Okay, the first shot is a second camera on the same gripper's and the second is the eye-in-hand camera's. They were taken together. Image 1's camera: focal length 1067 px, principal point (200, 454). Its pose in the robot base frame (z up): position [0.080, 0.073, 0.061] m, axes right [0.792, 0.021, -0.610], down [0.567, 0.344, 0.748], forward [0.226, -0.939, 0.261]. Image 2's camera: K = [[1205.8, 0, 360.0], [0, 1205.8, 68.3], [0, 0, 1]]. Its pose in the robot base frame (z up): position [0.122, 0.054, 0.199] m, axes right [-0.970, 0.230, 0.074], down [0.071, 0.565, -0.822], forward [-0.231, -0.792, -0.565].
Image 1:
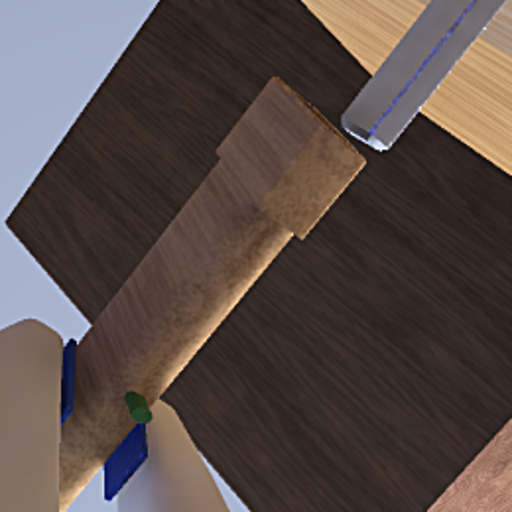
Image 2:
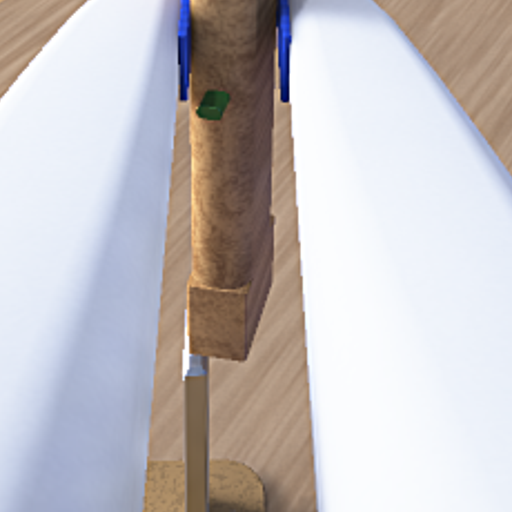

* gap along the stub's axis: 1 mm
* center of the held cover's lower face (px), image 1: (319, 116)
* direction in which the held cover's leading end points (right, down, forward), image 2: [-0.06, 0.87, 0.49]
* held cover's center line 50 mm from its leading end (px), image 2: (234, 44)
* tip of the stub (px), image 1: (359, 138)
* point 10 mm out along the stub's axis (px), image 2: (196, 290)
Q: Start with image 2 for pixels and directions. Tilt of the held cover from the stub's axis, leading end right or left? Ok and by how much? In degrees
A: 0°
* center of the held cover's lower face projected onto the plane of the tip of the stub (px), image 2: (231, 321)
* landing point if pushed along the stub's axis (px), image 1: (324, 109)
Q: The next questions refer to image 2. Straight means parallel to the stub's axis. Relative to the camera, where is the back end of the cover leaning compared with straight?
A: Away from the camera
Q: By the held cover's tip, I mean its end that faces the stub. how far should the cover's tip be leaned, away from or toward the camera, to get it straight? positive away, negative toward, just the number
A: +5°
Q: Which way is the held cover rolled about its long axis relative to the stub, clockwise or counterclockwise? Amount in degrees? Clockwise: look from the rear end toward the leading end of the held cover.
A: clockwise, 13°
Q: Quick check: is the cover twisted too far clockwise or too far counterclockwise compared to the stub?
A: clockwise
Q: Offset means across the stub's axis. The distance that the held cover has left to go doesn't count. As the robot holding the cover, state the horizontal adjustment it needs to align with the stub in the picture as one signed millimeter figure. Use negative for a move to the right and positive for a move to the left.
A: +6 mm
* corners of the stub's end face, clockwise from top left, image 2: (191, 305), (204, 305), (202, 367), (188, 367)
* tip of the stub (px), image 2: (196, 335)
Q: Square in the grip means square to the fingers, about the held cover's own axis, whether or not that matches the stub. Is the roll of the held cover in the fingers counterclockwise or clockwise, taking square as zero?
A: clockwise
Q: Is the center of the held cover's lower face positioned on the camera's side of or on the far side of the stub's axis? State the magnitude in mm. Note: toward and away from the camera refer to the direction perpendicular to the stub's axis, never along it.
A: far side, 3 mm
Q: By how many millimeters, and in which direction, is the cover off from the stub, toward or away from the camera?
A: 3 mm away from the camera
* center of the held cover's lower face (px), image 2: (231, 316)
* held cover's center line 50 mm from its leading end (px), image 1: (109, 379)
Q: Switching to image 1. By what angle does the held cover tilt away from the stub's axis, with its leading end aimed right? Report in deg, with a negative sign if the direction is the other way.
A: 1
